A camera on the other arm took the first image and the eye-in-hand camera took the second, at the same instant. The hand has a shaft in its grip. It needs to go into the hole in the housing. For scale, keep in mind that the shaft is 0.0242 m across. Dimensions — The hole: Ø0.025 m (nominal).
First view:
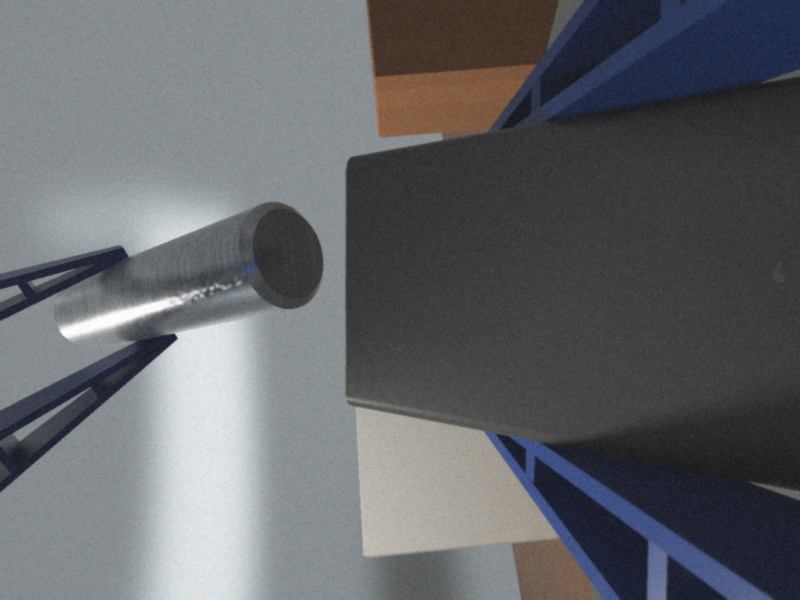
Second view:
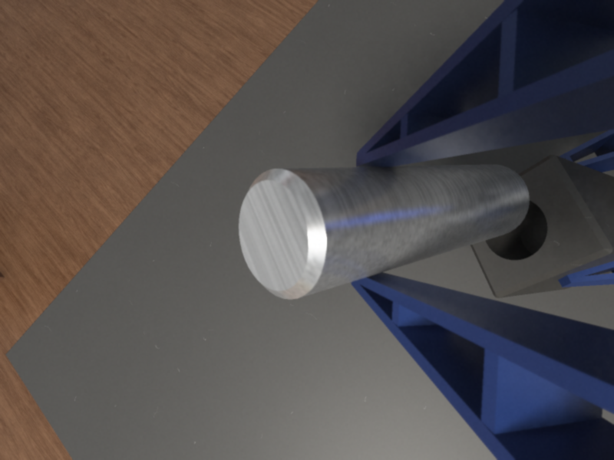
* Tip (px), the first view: (290, 253)
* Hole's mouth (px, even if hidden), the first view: (423, 274)
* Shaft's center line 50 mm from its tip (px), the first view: (168, 289)
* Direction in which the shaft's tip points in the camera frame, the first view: [0.79, -0.15, -0.59]
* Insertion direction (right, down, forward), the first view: [0.80, 0.03, -0.59]
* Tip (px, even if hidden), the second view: (493, 200)
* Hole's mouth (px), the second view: (513, 228)
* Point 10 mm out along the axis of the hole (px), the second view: (501, 227)
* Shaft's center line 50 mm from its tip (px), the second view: (411, 213)
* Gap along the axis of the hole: 28.8 mm
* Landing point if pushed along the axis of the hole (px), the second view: (530, 206)
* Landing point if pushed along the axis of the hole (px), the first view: (394, 249)
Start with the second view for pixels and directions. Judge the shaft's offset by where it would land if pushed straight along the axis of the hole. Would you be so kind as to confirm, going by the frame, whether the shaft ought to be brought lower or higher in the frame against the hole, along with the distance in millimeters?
Lower, 9.4 mm
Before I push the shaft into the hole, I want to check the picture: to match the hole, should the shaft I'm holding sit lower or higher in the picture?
lower
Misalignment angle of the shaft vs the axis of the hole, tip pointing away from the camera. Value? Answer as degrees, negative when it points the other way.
6
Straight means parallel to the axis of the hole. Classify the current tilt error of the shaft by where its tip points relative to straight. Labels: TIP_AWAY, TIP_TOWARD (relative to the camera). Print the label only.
TIP_AWAY
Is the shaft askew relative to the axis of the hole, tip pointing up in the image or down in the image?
Up
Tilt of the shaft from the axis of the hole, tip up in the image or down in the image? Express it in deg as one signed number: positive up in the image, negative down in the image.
8
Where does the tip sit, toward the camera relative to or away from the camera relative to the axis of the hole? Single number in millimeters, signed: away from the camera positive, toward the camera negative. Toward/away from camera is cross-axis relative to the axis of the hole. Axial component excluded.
-5.0
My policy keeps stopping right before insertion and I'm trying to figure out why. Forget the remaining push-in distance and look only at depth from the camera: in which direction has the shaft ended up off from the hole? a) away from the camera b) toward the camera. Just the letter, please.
b
